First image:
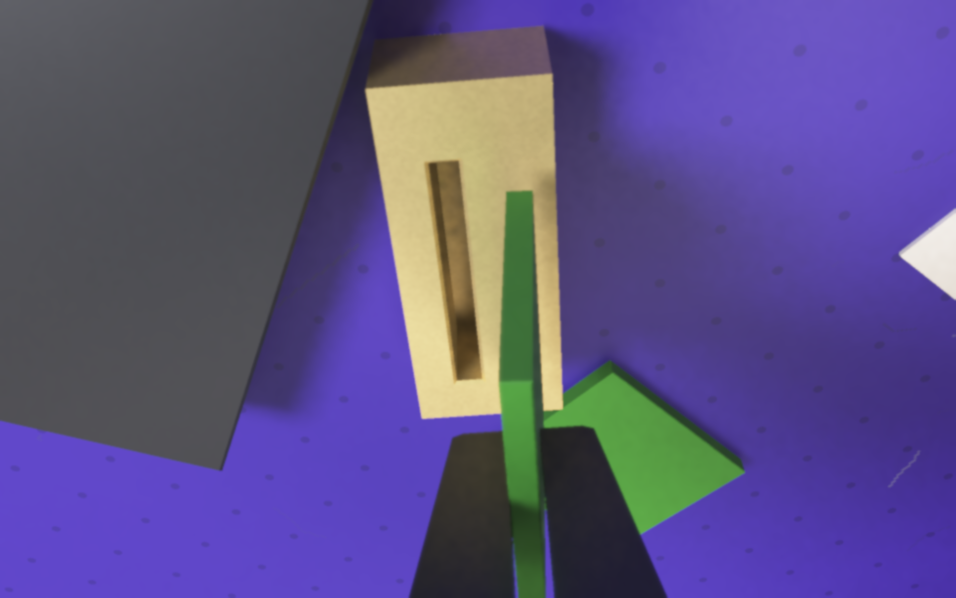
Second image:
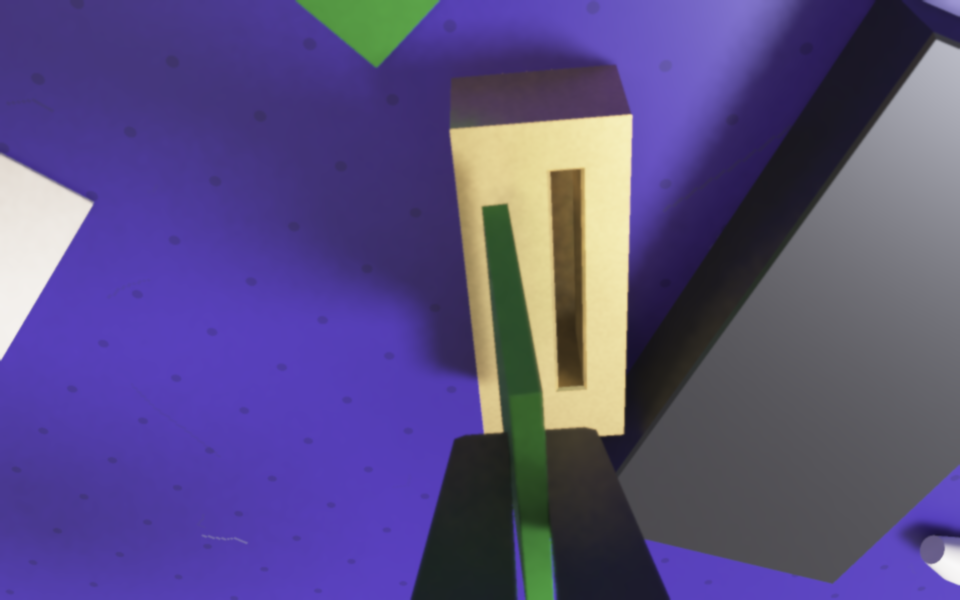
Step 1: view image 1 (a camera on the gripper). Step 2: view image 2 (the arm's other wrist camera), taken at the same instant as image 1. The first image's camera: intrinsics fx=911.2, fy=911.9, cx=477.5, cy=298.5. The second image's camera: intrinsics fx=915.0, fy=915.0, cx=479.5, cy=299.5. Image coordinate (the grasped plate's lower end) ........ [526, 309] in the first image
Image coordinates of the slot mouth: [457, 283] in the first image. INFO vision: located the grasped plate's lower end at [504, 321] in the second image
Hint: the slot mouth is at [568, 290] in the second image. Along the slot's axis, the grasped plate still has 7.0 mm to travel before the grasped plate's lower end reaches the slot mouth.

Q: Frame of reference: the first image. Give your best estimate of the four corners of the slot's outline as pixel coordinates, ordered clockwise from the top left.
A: [427, 164], [458, 162], [482, 381], [456, 382]
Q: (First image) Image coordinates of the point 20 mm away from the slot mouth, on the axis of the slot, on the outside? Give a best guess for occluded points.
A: [457, 372]
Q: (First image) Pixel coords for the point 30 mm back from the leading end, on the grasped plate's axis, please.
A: [525, 465]
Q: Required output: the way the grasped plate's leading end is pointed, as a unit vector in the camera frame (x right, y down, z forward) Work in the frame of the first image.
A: [0.05, -0.63, 0.77]
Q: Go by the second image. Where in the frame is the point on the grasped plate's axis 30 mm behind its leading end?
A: [527, 476]
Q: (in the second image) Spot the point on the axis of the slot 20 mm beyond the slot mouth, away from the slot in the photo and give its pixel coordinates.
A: [581, 380]
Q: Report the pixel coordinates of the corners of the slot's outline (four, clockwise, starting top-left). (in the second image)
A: [550, 173], [581, 170], [584, 387], [558, 389]
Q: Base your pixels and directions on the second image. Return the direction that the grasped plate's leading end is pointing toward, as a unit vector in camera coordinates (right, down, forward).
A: [-0.08, -0.62, 0.78]
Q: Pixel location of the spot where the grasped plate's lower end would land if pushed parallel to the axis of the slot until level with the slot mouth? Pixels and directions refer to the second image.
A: [502, 292]
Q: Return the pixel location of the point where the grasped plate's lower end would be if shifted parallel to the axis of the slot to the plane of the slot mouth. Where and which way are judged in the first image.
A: [524, 280]
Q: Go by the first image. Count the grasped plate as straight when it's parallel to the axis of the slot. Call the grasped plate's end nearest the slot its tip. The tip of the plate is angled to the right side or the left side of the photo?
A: It is angled to the right side.
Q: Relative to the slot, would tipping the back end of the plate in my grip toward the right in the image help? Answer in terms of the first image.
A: Yes
